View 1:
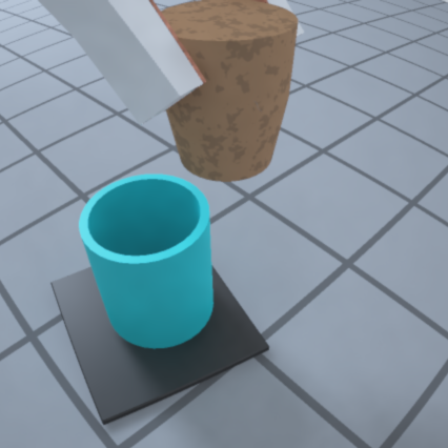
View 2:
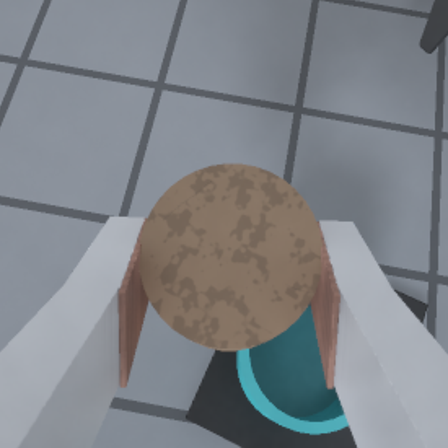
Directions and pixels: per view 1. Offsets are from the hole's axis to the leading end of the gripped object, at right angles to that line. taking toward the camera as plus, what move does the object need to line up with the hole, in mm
+6.1 mm
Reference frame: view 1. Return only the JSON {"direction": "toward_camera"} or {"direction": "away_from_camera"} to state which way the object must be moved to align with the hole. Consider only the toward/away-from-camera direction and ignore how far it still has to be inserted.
{"direction": "toward_camera"}
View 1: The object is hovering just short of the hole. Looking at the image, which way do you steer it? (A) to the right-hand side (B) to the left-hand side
B
